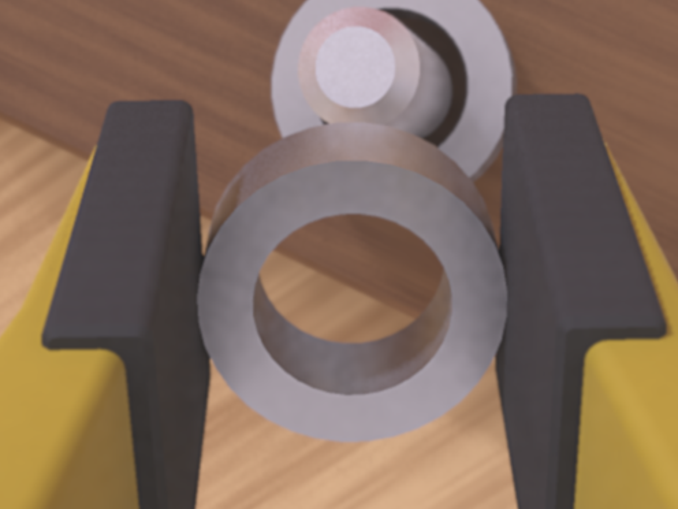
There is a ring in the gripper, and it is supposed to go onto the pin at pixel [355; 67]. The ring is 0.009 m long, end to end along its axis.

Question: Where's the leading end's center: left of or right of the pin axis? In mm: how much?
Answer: 0 mm

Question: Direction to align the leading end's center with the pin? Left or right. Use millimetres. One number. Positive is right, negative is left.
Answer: 0

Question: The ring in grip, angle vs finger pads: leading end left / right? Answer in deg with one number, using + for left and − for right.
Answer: 0.0

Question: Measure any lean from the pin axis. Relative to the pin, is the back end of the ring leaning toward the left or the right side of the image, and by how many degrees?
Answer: Toward the right side, 9.2 degrees

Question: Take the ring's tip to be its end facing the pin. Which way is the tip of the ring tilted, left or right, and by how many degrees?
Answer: Left, 9.2 degrees

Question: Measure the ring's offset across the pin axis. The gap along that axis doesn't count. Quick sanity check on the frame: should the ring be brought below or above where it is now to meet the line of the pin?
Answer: Above

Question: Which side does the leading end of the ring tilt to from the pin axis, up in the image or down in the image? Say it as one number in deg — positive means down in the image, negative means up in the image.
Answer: -21.2

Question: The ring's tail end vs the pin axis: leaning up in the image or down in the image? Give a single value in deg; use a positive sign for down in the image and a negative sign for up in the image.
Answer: 21.2
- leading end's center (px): (351, 258)
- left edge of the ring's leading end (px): (207, 267)
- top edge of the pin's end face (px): (355, 26)
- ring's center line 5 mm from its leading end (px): (352, 285)
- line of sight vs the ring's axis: 23.1 degrees
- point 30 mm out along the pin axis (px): (276, 24)

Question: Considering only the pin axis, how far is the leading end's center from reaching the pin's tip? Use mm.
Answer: Unclear when looking along the axis: probably 0 to 12 mm. A side view would help.
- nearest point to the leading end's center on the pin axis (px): (345, 62)
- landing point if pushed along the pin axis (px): (360, 257)
